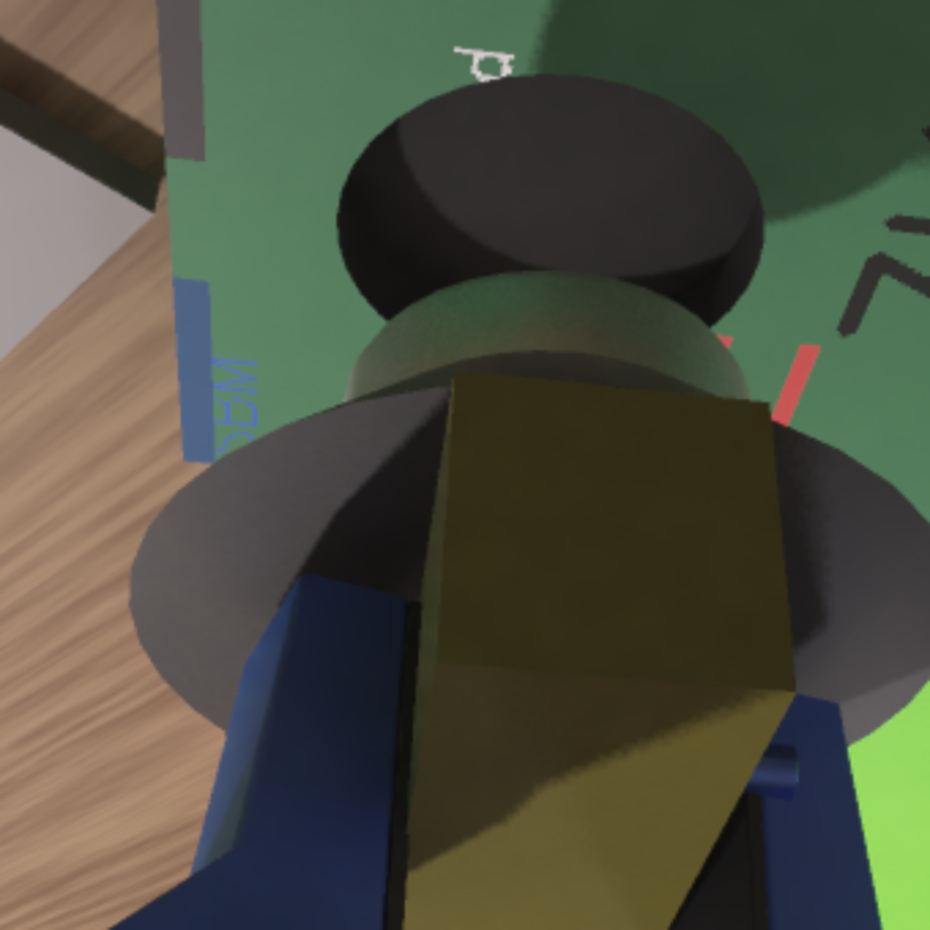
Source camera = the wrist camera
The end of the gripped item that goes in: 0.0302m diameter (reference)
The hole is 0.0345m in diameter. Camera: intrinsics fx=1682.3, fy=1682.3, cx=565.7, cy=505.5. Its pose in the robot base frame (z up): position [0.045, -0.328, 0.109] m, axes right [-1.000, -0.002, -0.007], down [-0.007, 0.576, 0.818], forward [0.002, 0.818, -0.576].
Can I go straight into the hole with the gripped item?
Yes. It's lined up and straight, so guide it straight in.
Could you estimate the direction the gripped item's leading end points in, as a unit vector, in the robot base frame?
[0.00, 0.00, -1.00]
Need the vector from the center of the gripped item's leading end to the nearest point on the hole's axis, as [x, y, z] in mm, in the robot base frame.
[0.0, 0.0, 0.0]
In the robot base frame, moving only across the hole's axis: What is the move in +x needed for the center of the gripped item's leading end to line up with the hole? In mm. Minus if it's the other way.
0
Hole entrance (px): (550, 241)
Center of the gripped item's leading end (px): (548, 402)
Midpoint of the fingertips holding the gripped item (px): (547, 685)
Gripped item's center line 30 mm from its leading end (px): (541, 763)
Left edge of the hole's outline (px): (337, 237)
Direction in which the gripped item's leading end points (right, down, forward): [0.01, -0.82, 0.58]
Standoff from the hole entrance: 17 mm
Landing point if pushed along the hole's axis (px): (550, 241)
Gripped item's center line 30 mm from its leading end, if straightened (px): (541, 763)
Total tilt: 0 deg
